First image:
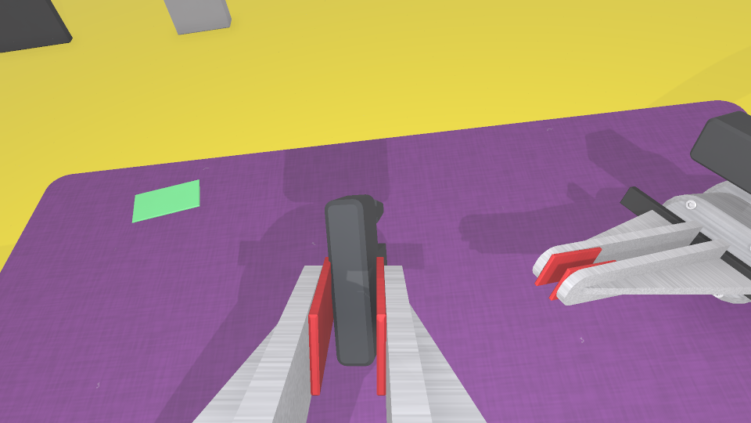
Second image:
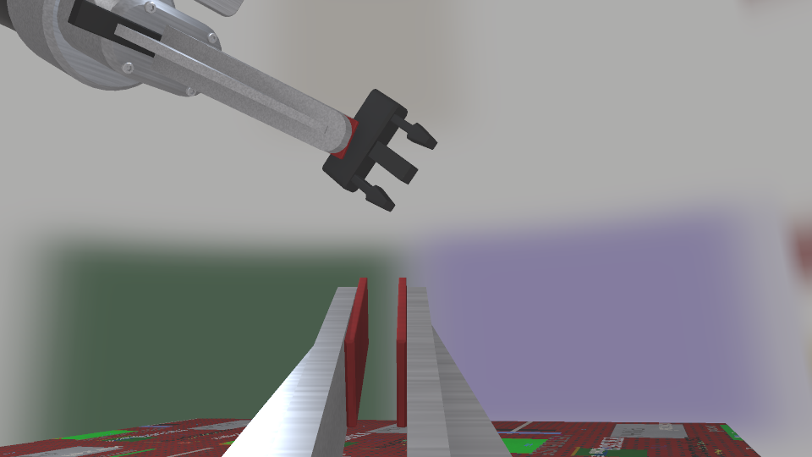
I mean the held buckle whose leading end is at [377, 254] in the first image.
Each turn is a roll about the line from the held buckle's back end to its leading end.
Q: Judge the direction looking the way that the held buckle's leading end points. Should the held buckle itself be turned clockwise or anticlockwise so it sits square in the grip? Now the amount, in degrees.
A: 4.3° clockwise
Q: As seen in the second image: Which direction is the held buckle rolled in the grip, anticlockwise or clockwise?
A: clockwise
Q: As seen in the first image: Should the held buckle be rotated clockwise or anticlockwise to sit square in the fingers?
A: clockwise
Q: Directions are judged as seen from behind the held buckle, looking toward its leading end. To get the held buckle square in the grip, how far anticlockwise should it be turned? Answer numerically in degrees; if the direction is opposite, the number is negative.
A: -4.3
